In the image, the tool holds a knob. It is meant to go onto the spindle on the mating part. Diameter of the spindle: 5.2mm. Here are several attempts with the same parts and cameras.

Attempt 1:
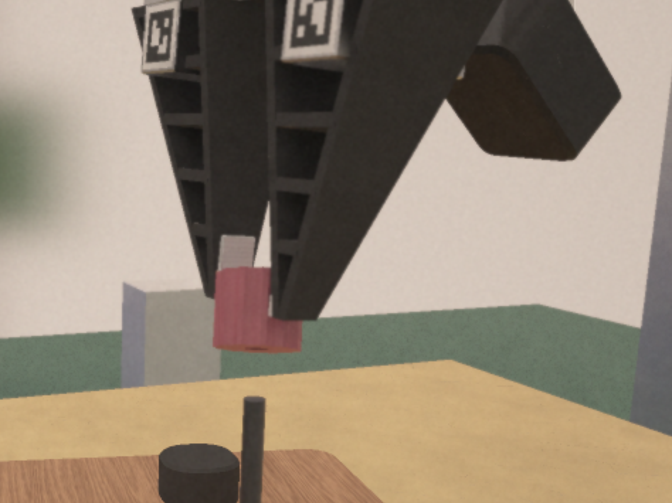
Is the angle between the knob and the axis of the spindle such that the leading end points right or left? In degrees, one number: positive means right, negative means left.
0
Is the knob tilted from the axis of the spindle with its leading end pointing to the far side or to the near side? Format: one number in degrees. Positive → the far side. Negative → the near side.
-18
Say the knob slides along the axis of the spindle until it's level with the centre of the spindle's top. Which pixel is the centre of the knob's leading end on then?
(254, 398)

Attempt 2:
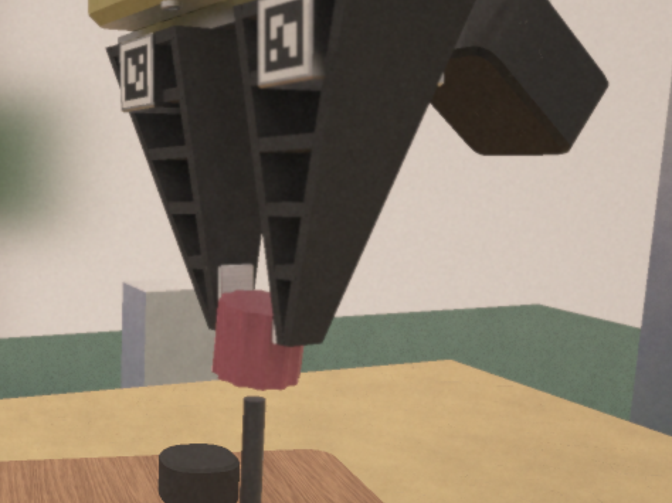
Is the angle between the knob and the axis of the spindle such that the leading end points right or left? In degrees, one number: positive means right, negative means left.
-4
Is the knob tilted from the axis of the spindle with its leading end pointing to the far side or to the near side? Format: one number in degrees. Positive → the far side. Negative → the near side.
6
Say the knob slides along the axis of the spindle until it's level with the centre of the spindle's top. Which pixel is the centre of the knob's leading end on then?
(254, 398)

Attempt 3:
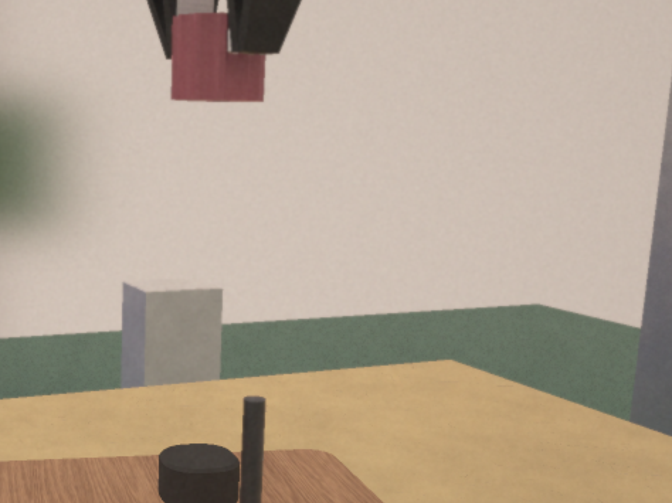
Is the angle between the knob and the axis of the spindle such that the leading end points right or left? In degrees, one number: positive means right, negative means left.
0
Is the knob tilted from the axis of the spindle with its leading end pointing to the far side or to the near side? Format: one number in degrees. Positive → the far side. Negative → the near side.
0
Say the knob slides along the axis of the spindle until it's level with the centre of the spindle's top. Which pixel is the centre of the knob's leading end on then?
(207, 396)

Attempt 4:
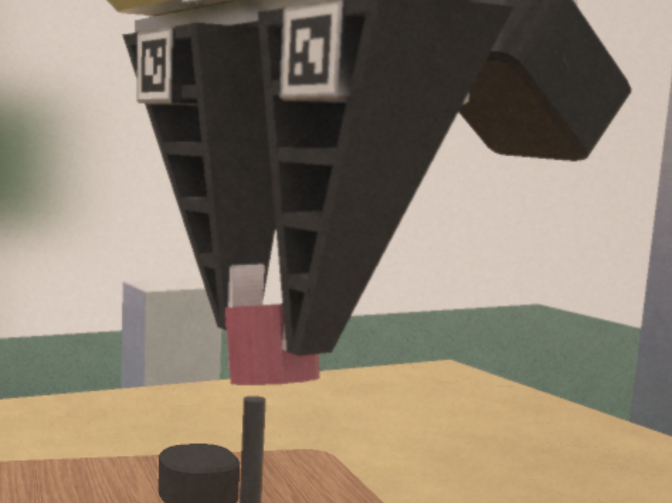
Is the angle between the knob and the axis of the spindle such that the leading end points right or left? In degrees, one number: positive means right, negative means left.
7
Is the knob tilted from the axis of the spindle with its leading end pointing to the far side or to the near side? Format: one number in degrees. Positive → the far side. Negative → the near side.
-10
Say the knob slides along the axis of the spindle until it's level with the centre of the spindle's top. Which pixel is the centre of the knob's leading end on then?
(274, 403)

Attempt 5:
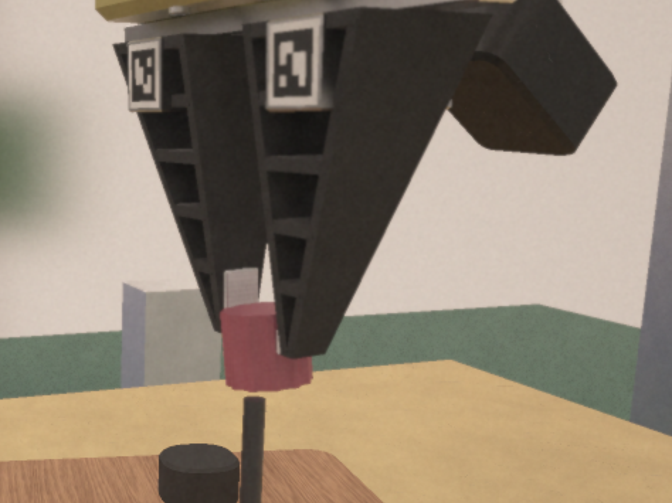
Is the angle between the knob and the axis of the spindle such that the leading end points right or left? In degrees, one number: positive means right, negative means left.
6
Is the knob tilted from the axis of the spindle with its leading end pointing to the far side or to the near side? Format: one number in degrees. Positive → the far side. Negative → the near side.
-2
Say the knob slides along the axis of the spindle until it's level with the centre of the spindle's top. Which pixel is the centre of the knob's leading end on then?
(268, 396)

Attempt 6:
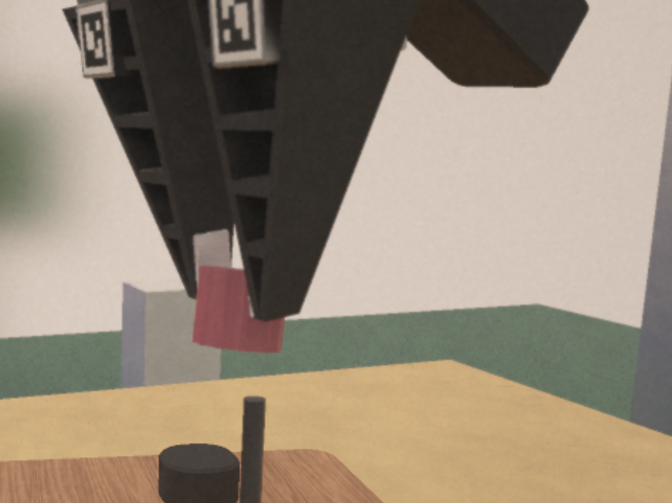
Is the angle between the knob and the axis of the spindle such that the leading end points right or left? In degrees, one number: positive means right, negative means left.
-4
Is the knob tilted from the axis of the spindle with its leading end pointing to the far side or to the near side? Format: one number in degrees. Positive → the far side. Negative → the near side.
-7
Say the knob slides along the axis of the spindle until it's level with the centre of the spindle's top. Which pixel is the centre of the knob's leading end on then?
(234, 401)

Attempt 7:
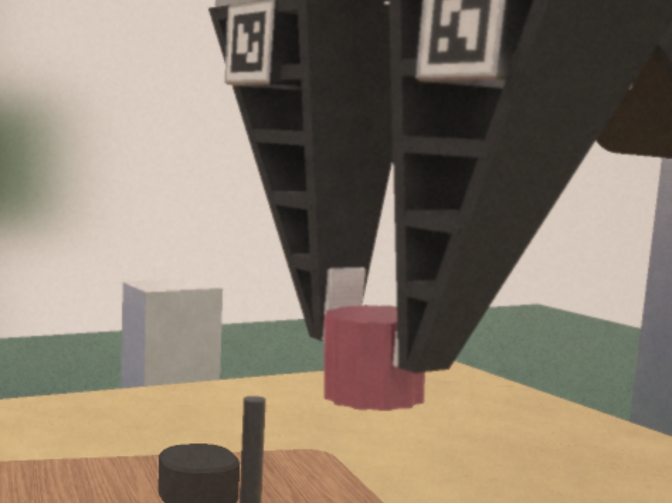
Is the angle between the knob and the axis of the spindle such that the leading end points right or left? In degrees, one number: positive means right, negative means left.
2
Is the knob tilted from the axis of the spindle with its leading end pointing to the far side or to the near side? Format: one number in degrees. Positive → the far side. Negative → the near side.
0
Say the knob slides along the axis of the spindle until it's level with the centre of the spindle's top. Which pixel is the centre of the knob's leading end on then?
(371, 434)

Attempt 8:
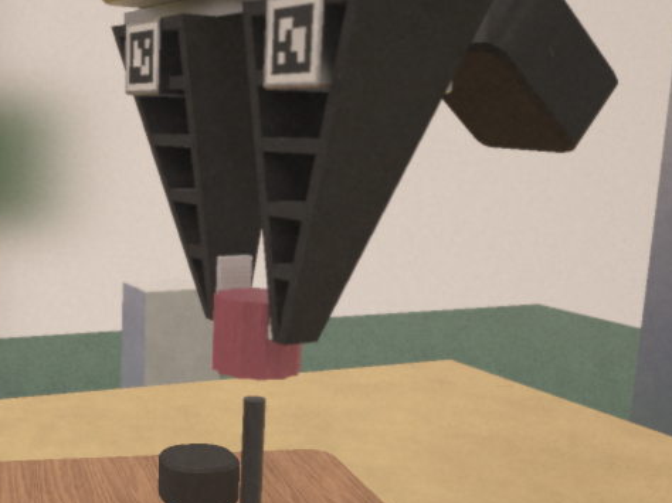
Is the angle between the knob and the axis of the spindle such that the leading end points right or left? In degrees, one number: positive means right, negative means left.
0
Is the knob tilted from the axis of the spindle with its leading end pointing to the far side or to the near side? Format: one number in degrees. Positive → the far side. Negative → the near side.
0
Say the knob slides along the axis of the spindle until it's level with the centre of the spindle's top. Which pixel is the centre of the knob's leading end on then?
(254, 398)
